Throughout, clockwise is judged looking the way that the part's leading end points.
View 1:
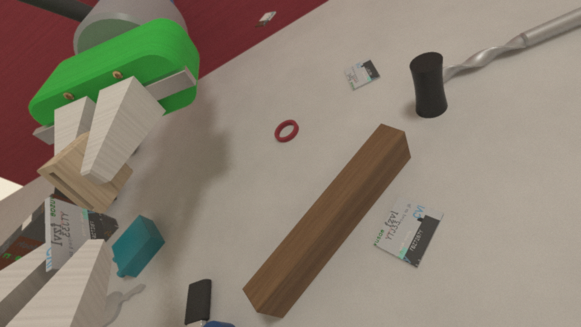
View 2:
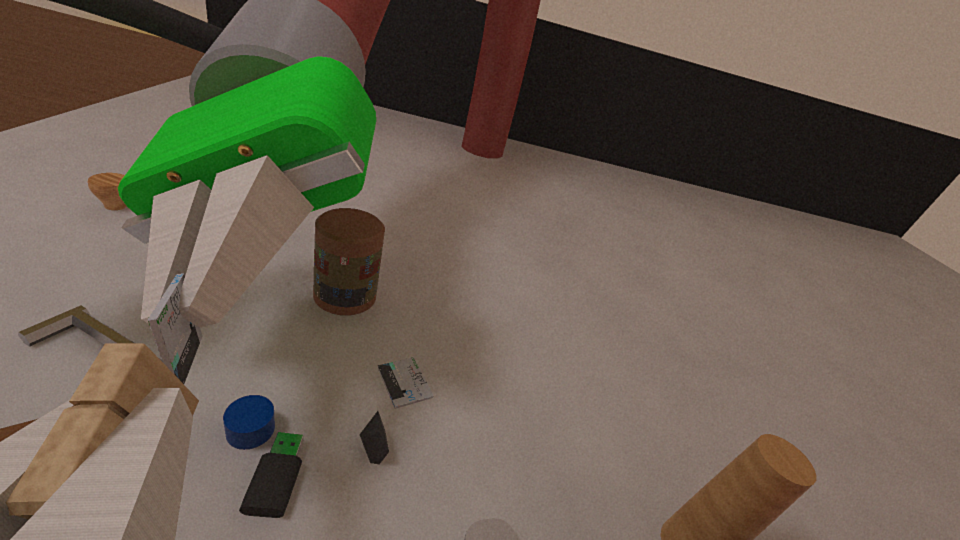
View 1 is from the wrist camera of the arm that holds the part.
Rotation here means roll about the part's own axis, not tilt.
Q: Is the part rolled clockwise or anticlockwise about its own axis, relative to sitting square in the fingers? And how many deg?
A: 20.6° anticlockwise
